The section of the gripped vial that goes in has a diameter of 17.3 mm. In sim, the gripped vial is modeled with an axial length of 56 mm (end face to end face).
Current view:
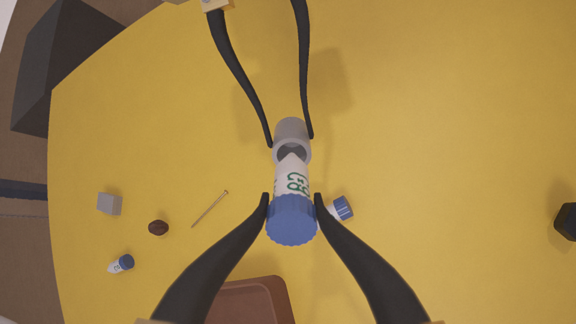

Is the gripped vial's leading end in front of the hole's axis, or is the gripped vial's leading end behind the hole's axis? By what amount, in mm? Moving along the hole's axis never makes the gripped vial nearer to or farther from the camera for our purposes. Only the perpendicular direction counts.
in front, 8.7 mm
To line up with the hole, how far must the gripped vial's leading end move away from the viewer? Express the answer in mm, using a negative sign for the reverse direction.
8.7
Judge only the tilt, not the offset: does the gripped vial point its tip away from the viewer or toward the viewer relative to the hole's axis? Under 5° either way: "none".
none
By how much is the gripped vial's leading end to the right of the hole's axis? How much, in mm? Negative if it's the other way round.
0.0
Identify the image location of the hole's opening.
(291, 155)
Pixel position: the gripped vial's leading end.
(291, 155)
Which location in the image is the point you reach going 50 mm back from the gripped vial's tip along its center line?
(291, 219)
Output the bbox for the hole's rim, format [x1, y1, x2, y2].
[276, 142, 306, 167]
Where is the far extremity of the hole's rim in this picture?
(291, 167)
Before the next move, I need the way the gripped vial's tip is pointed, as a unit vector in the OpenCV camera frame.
[0.02, -0.56, 0.83]
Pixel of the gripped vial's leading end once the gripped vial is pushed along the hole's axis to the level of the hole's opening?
(291, 142)
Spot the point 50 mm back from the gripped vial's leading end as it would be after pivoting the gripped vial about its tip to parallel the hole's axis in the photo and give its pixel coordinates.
(291, 219)
